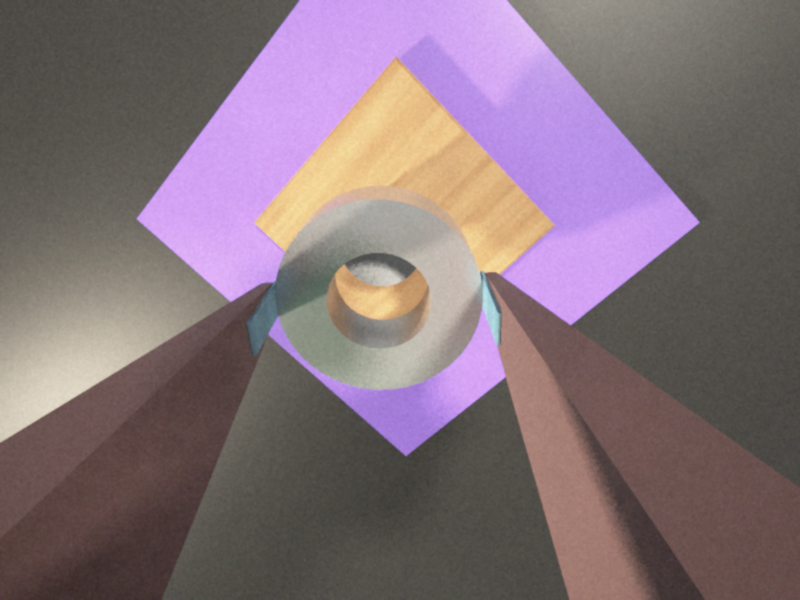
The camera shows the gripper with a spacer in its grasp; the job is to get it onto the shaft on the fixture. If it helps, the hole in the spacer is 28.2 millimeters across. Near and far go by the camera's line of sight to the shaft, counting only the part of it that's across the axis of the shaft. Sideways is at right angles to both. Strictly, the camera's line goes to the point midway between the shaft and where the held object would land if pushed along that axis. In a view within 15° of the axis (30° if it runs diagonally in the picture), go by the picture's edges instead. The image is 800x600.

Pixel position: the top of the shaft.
(380, 246)
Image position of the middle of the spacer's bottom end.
(381, 277)
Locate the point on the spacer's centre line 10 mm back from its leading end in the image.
(380, 290)
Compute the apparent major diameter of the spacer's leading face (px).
183 px
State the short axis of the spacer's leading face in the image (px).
171 px
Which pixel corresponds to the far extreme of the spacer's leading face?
(343, 348)
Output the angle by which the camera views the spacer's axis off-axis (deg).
21 degrees
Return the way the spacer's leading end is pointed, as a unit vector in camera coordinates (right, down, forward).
[0.01, -0.40, 0.92]
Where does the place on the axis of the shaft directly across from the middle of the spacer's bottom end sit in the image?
(378, 249)
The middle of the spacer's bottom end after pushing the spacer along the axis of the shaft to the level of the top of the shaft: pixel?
(383, 273)
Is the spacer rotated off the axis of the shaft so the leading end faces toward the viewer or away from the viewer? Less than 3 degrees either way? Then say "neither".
neither
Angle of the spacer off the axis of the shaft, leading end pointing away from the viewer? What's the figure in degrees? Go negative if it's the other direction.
-1
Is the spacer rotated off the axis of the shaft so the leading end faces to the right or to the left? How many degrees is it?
left, 7 degrees
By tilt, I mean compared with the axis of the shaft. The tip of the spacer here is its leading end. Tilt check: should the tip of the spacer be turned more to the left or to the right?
right
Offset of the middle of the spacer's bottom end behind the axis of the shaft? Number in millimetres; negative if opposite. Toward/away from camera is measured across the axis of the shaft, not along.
7.3
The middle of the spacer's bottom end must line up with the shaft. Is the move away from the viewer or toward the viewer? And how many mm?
toward, 7.3 mm
